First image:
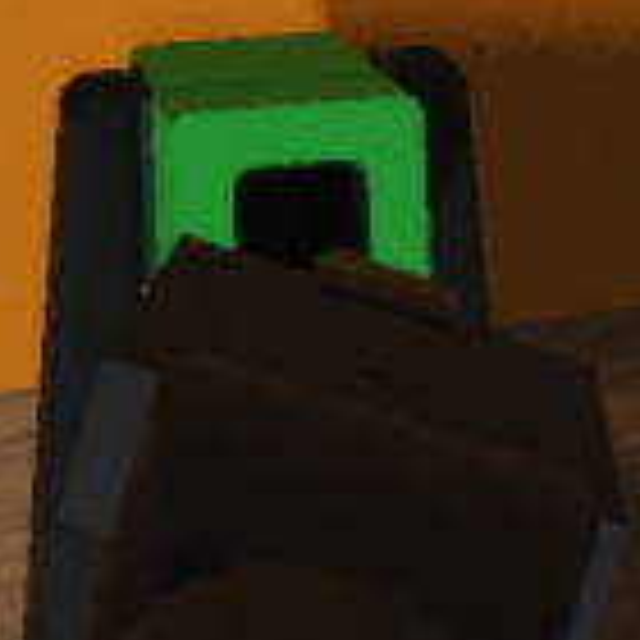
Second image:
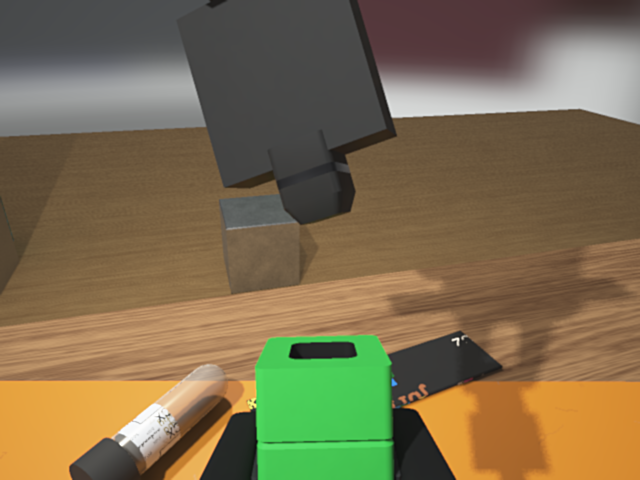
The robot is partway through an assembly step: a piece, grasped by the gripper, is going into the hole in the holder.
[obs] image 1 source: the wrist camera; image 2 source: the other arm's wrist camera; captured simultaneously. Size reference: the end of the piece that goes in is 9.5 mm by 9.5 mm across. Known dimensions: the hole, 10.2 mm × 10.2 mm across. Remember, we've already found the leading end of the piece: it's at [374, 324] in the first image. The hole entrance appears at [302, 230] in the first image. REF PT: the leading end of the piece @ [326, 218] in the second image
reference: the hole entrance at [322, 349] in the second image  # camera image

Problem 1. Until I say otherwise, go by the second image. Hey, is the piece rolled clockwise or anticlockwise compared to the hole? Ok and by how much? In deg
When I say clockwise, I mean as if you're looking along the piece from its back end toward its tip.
Clockwise, 19.7°
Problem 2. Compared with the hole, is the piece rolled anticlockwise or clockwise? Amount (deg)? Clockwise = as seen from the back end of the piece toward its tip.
Clockwise, 19.7°
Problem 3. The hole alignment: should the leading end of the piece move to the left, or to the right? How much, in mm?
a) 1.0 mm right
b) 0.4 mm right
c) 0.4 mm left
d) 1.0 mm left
d
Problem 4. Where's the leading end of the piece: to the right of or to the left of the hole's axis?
Right
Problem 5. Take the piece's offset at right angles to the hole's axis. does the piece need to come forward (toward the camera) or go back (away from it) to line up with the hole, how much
back, 1.3 mm
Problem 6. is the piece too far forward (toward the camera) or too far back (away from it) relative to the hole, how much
too far forward, 1.3 mm
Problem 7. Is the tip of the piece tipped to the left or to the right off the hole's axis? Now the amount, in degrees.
Right, 14.6°
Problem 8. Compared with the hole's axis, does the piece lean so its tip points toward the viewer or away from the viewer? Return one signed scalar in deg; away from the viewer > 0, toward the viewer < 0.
-1.8
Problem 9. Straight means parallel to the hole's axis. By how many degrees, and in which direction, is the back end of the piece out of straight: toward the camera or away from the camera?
1.8°, away from the camera
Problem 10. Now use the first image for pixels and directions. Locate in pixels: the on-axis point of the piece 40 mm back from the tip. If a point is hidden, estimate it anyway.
[334, 555]
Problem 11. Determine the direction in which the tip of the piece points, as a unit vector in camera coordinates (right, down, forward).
[0.08, -0.06, 1.00]
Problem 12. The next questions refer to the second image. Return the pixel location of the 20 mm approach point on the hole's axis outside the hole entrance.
[319, 220]
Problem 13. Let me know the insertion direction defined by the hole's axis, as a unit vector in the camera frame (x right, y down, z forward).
[0.03, 1.00, 0.01]
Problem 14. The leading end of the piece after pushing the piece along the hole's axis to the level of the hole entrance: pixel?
[329, 351]
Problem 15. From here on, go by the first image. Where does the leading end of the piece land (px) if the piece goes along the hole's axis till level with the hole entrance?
[316, 246]
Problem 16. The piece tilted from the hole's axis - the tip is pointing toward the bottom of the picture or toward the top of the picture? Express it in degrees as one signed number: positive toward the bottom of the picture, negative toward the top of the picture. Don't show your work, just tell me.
1.2
